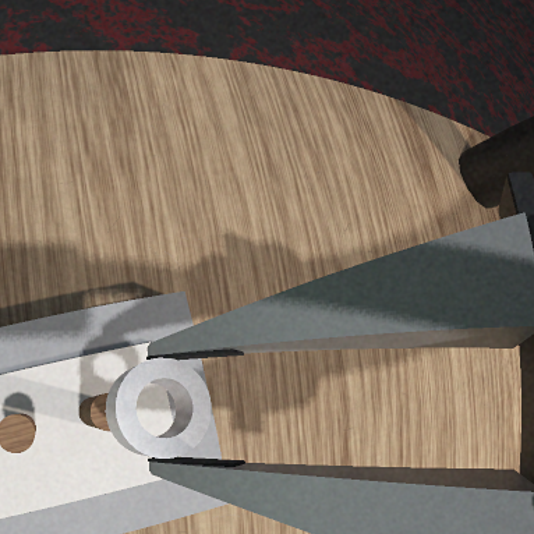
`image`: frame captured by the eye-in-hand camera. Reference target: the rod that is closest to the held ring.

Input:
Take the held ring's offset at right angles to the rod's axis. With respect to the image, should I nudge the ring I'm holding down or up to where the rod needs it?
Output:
down
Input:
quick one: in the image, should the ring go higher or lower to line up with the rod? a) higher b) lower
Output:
b
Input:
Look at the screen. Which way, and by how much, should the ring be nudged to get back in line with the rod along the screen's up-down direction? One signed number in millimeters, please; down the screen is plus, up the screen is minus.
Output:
+0.8 mm
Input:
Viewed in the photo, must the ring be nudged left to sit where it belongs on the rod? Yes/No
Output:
Yes
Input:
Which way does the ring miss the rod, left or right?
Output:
right
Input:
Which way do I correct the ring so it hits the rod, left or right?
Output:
left
